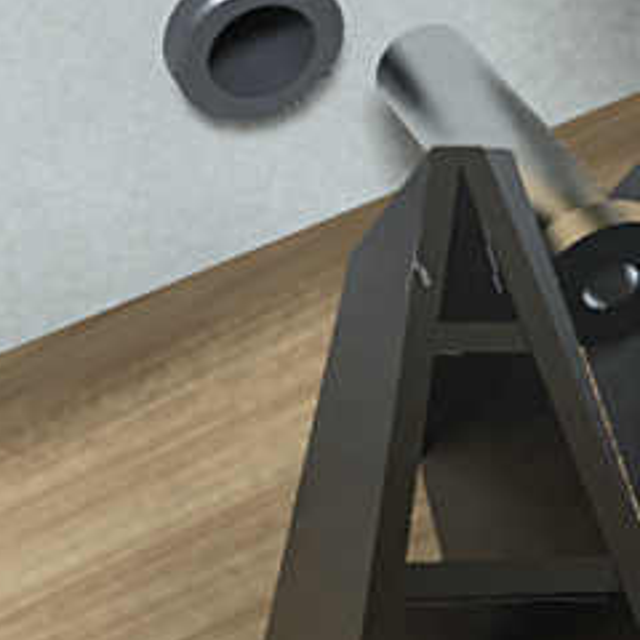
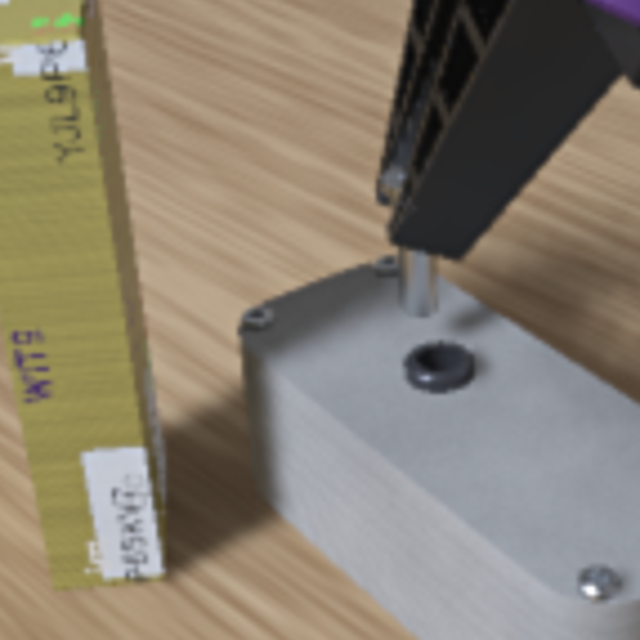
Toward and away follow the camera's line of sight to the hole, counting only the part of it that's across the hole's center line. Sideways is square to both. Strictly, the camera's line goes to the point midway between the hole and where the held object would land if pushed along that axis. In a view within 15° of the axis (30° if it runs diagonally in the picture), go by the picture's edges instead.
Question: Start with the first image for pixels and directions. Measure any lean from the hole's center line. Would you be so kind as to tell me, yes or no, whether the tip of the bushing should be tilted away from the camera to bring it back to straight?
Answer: No
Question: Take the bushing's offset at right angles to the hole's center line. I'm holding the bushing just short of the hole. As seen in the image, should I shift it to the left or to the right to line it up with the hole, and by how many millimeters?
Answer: To the left, 7.6 mm
